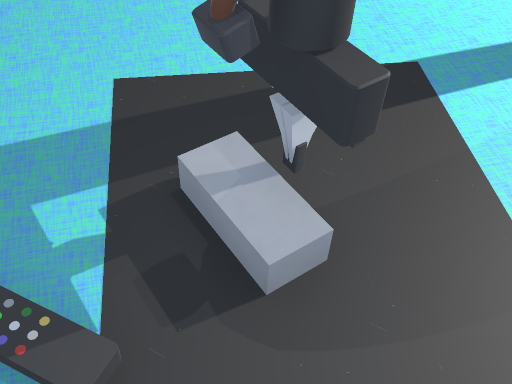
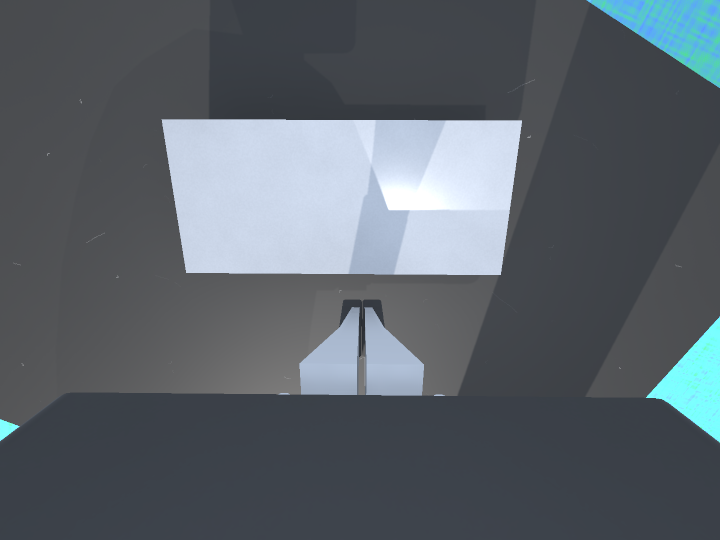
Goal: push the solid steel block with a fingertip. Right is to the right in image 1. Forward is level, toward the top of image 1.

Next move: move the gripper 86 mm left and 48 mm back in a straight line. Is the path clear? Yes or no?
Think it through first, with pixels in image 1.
Path of the gripper's tip: (293, 165) to (187, 205)
Height above the table: 35 mm to 35 mm
After 13 mm, a finger hits the solid steel block at (269, 164).
Answer: No
